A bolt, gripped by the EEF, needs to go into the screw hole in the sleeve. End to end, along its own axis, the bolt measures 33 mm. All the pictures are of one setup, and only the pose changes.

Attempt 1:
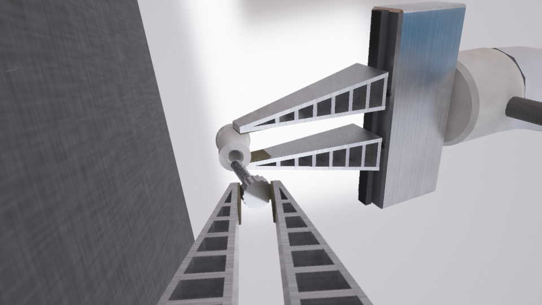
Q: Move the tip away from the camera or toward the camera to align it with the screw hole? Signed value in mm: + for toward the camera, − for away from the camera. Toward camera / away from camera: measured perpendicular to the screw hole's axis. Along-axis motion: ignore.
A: 4
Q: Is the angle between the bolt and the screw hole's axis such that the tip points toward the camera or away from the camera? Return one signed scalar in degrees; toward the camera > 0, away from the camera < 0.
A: 0
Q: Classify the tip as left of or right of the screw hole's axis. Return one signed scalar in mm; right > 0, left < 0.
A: 0
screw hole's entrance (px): (235, 157)
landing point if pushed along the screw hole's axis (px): (235, 163)
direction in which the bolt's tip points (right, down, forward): [-0.36, -0.36, 0.86]

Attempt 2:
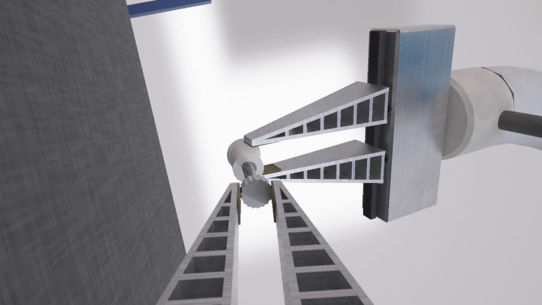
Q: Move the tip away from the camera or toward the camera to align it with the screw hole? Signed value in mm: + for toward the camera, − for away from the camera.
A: -2
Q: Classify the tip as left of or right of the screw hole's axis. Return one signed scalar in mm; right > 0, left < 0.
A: 0
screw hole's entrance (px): (248, 168)
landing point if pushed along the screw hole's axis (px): (246, 165)
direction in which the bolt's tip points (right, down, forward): [-0.18, -0.32, 0.93]

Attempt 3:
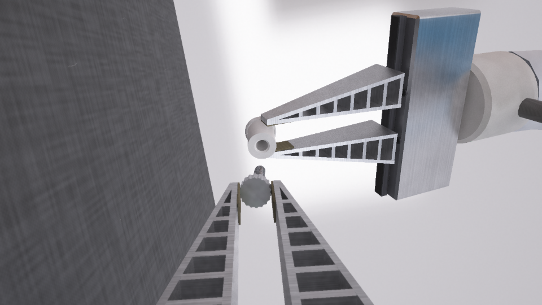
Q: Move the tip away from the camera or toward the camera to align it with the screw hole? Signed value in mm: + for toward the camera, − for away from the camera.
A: 2
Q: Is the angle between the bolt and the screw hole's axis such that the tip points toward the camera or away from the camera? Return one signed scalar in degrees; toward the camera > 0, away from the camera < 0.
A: -11
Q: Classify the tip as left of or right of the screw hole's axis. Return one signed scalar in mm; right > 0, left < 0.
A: -2
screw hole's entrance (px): (262, 146)
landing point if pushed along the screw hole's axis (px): (258, 150)
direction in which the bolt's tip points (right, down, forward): [0.04, -0.24, 0.97]

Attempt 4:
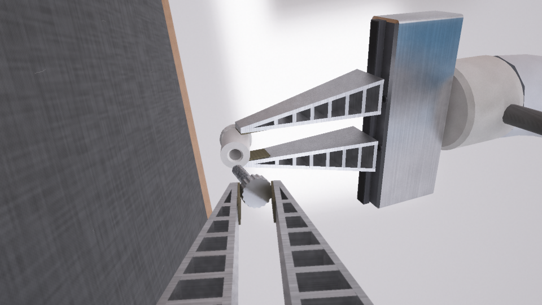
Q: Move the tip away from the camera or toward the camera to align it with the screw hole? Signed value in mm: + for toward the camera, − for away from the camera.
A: 0
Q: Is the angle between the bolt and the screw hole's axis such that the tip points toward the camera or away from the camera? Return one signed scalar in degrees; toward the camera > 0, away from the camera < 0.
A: -10
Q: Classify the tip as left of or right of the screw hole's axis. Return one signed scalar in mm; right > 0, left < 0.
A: 2
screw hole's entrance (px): (235, 155)
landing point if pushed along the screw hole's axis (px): (237, 154)
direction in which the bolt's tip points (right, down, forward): [-0.34, -0.26, 0.90]

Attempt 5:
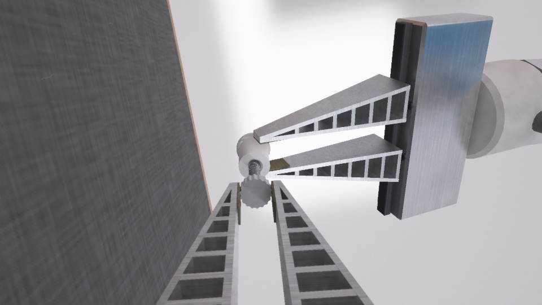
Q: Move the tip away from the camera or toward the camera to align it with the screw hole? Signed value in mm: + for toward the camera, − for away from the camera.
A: 0
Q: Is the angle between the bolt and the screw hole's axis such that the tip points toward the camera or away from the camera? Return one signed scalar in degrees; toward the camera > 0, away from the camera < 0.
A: -7
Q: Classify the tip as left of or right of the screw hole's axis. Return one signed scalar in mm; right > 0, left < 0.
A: 0
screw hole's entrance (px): (254, 166)
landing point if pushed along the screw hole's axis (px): (254, 165)
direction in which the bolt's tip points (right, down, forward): [-0.06, -0.30, 0.95]

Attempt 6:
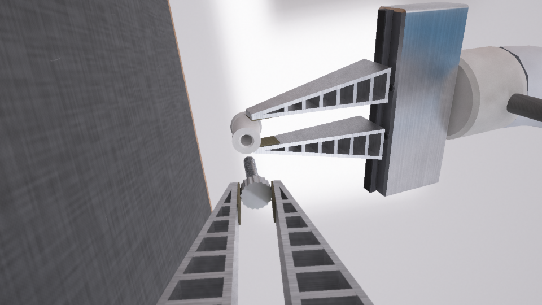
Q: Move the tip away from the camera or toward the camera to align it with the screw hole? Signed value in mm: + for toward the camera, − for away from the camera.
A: 1
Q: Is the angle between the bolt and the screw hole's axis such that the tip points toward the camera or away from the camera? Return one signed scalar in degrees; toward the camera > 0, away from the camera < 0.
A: 1
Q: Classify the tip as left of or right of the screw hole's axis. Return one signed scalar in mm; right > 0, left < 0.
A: 1
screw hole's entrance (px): (246, 141)
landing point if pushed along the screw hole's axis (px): (248, 141)
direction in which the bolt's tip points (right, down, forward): [-0.14, -0.43, 0.89]

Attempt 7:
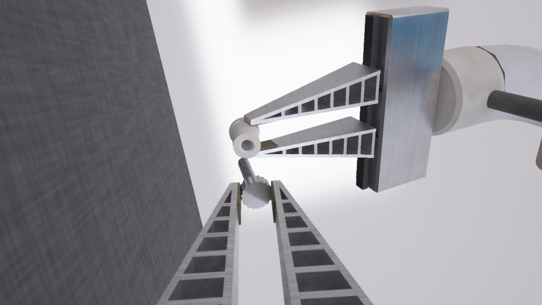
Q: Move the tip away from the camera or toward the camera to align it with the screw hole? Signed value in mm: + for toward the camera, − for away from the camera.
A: -5
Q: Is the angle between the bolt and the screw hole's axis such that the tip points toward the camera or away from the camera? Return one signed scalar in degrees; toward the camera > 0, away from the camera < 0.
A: 1
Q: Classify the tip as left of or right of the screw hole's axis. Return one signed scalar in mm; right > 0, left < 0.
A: -3
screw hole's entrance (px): (246, 146)
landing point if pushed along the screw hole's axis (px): (239, 139)
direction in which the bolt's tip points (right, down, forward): [-0.24, -0.41, 0.88]

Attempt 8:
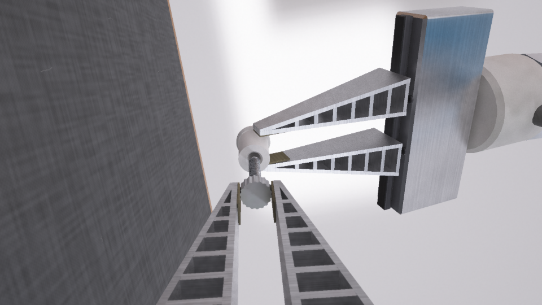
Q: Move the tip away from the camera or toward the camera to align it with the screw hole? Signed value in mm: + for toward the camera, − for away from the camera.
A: 0
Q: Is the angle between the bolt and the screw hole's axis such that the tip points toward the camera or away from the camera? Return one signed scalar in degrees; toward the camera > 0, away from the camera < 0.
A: 0
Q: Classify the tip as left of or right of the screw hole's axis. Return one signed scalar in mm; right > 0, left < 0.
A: 0
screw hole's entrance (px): (254, 159)
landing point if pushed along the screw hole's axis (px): (254, 159)
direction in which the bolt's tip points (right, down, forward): [-0.06, -0.42, 0.91]
